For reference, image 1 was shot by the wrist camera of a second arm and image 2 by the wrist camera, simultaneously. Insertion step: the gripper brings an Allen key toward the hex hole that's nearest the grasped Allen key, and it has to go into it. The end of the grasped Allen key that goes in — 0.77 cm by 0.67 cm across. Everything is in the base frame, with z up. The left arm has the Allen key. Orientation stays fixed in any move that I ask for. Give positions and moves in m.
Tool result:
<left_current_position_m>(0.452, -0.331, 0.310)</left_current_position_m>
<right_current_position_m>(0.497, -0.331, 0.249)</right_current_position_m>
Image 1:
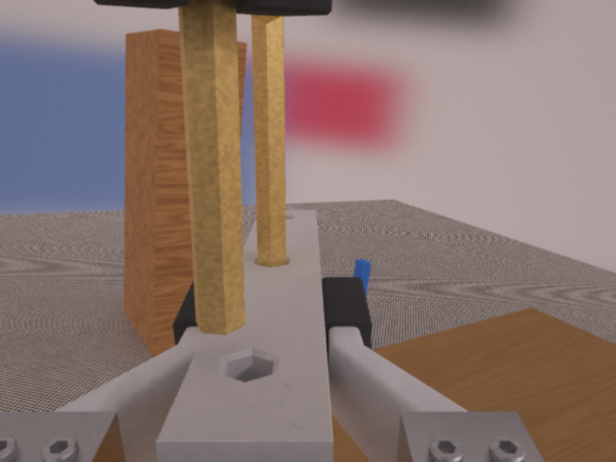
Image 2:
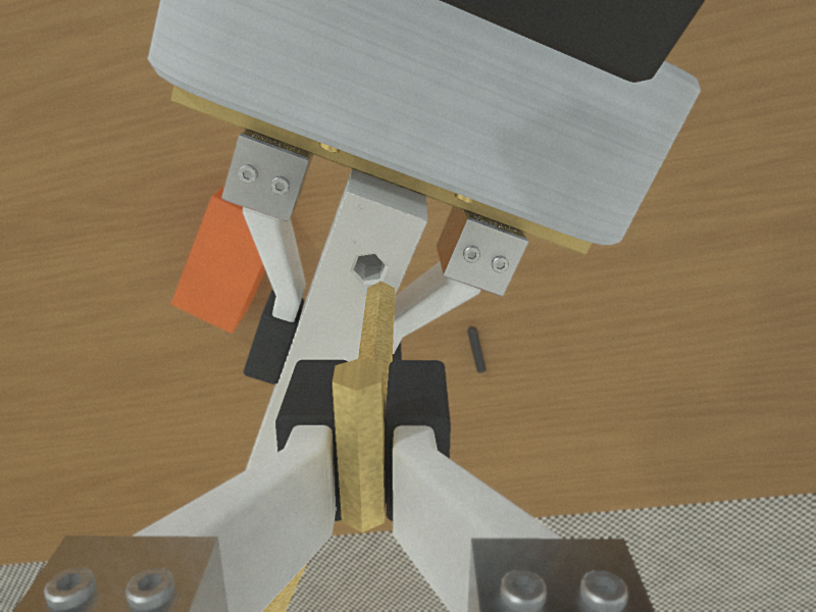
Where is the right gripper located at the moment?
(0.497, -0.331, 0.249)
